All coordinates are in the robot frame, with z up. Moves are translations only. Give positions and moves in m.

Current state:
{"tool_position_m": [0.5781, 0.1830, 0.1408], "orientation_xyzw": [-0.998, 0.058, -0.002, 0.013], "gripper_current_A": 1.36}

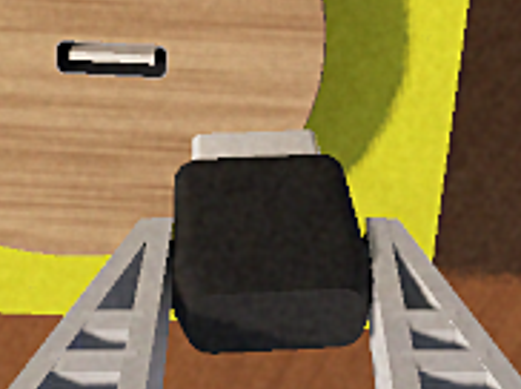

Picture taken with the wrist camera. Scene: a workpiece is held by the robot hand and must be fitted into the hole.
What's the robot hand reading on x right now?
0.5781 m

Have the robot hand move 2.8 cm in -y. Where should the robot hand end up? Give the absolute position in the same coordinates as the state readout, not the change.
[0.5781, 0.1550, 0.1408]
